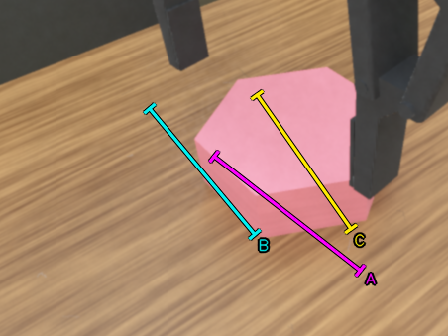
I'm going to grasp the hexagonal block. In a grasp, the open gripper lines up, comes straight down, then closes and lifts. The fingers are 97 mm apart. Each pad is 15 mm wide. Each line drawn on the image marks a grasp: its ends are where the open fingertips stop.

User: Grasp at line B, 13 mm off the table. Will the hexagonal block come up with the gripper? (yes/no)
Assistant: no
